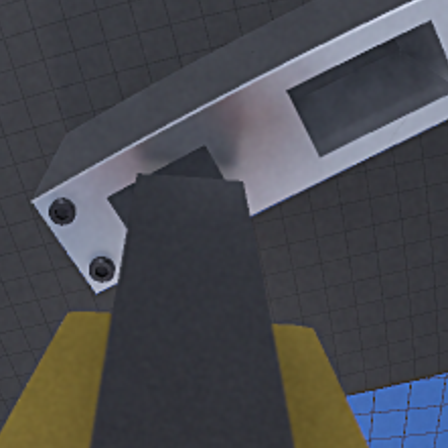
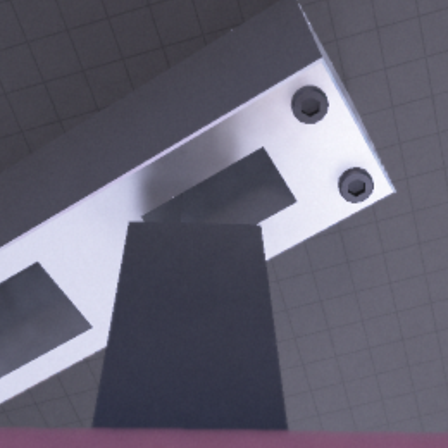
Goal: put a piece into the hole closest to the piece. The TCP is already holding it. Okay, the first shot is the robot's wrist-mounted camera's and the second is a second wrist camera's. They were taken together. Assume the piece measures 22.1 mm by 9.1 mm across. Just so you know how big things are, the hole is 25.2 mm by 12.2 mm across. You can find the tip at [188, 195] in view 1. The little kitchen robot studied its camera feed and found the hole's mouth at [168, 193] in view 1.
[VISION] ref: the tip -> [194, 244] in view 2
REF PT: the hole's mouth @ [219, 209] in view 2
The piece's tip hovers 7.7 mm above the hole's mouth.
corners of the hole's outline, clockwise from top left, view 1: [106, 197], [205, 144], [231, 190], [134, 240]
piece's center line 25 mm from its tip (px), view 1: [188, 248]
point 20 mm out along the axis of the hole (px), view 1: [166, 232]
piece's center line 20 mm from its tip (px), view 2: [193, 305]
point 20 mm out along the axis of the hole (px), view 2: [221, 263]
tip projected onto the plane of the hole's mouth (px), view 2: [195, 224]
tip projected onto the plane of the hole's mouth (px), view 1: [188, 182]

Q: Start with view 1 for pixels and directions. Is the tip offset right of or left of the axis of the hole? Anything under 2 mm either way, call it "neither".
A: right

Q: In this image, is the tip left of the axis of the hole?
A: no

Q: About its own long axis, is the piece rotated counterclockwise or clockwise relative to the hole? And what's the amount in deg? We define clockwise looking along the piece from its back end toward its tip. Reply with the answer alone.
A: 33.6° clockwise

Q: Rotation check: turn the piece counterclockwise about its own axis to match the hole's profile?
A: yes

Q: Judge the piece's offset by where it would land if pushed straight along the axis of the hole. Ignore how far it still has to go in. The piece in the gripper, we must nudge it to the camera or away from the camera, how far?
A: Away from the camera, 2.9 mm.

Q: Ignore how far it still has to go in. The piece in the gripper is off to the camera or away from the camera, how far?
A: To the camera, 2.9 mm.

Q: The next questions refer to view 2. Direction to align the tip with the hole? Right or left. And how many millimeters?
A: 4.3 mm right
